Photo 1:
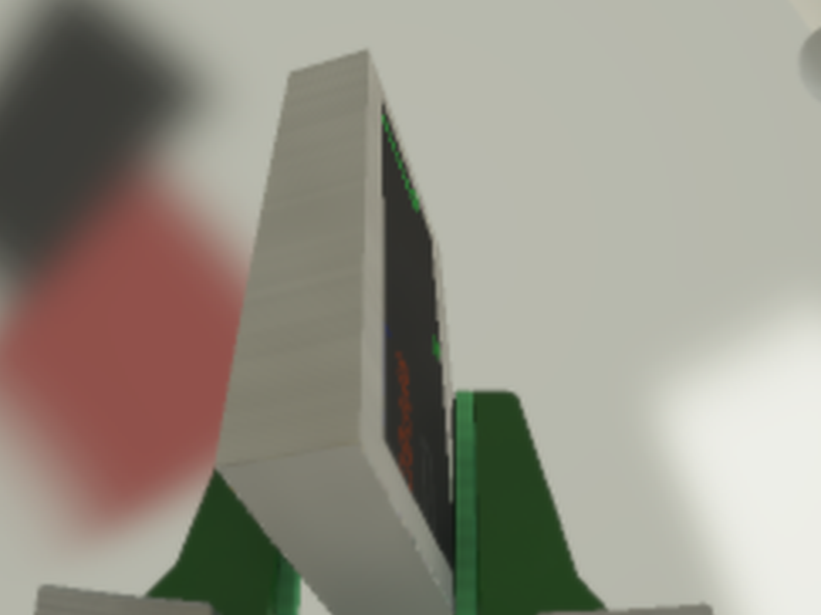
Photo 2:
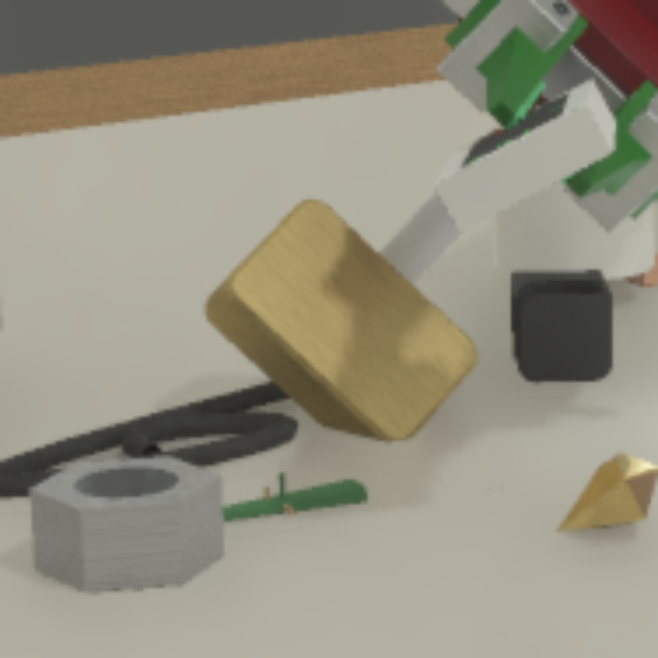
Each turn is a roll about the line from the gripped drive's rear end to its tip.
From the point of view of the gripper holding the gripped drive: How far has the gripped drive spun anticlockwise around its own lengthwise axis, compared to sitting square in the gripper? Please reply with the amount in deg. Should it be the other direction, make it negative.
18
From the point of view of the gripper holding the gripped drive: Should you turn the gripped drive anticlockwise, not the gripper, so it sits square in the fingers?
no
